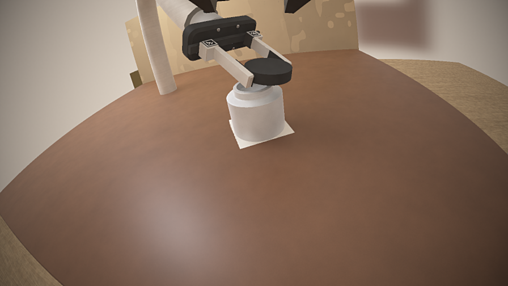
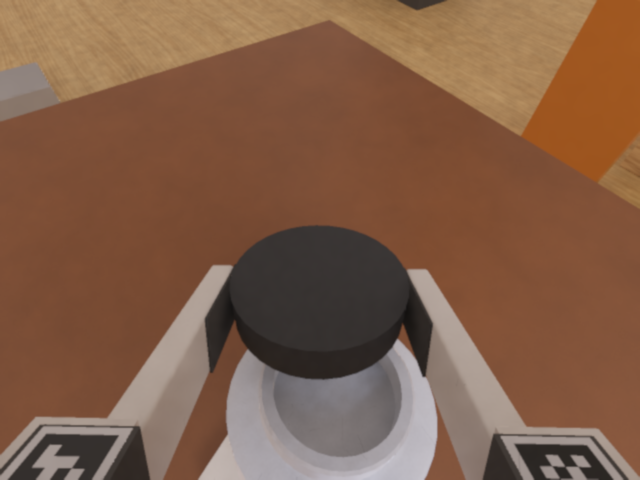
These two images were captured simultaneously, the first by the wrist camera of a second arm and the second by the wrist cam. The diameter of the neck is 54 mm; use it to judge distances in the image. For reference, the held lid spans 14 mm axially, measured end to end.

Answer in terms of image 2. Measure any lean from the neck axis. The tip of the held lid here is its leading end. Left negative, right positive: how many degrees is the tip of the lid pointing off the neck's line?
6°
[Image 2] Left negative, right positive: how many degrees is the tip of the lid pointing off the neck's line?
6°
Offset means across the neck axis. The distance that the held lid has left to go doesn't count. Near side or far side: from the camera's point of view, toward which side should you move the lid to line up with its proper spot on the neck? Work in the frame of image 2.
Near side
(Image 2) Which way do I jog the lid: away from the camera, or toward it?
toward
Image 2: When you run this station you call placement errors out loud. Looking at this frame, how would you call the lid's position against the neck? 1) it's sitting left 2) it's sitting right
1
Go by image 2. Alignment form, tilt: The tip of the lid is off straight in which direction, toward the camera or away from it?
The tip is off straight by 7° toward the camera.
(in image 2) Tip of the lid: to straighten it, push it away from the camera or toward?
Away
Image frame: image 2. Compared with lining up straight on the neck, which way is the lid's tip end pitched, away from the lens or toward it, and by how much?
Toward the lens, 7°
